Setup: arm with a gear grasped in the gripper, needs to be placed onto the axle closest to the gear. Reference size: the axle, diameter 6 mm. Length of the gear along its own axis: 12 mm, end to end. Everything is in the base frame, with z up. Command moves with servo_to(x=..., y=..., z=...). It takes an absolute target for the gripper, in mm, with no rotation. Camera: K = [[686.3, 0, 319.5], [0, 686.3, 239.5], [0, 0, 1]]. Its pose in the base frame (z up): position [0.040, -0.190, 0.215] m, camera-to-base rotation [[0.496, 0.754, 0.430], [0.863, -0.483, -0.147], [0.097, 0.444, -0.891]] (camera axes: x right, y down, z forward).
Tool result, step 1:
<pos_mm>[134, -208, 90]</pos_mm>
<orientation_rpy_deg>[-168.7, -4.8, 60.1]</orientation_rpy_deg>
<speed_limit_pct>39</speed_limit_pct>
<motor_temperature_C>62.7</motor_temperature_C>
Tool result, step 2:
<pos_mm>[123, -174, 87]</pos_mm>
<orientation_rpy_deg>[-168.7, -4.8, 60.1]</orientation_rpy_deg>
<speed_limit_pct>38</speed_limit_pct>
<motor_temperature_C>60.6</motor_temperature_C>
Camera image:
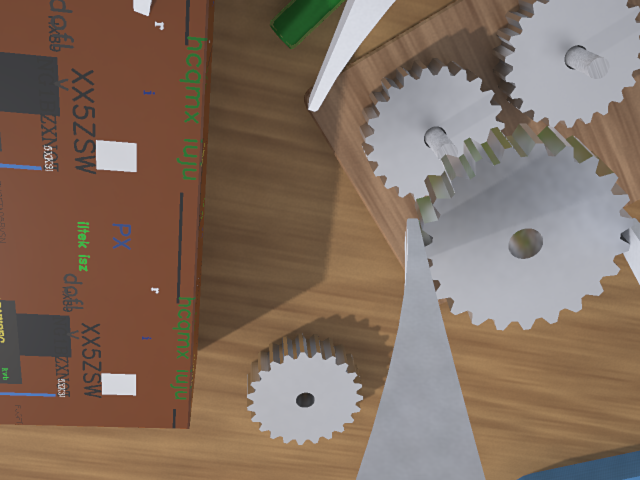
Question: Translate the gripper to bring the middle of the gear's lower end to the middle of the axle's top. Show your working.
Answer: Now at [123, -174, 87]
Move by [2, -2, -52]
x: 123 + 2 = 125
y: -174 - 2 = -176
z: 87 - 52 = 35
=> servo_to(x=125, y=-176, z=35)

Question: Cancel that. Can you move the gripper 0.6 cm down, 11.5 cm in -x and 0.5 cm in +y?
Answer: servo_to(x=8, y=-169, z=81)

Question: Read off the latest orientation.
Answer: [-168.7, -4.8, 60.1]
